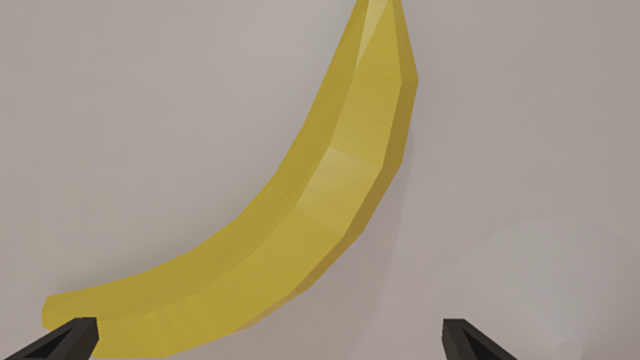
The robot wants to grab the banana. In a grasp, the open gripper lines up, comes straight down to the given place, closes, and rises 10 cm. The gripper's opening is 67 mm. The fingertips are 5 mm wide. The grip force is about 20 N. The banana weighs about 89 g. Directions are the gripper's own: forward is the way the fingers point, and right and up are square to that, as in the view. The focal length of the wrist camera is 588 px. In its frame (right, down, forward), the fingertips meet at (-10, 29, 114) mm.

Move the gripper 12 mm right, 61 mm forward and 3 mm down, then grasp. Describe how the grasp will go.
It slips out of the fingers as they lift.

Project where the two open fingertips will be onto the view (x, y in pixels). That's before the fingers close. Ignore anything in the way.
(215, 221) and (442, 222)

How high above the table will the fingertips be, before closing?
25 mm

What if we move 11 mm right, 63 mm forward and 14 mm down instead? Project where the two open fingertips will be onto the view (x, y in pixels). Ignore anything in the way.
(213, 252) and (434, 253)

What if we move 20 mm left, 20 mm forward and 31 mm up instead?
(18, 147) and (337, 148)

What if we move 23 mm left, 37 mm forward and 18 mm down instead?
(70, 306) and (323, 307)

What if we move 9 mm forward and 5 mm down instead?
(115, 324) and (432, 325)
